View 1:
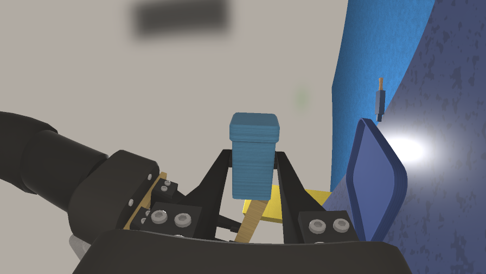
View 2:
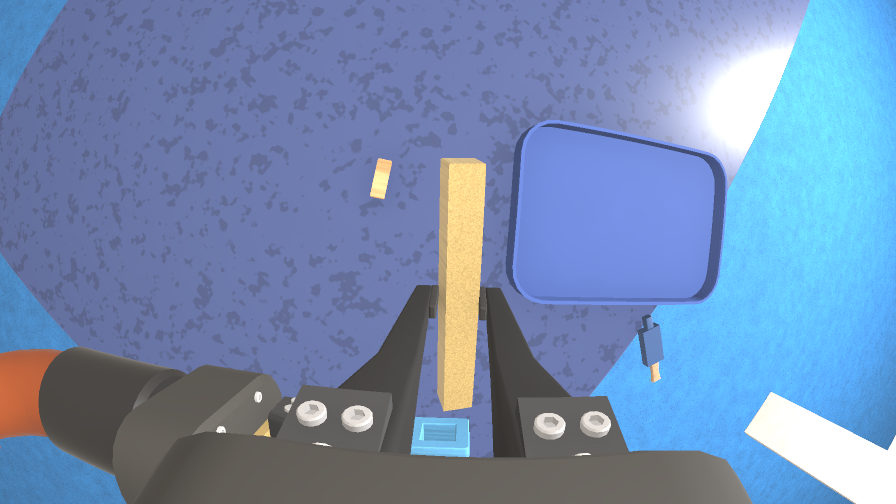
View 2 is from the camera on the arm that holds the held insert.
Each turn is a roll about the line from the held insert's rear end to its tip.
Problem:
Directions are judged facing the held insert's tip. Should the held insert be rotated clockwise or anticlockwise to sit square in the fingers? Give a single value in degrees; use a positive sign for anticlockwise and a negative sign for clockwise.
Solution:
+16.0
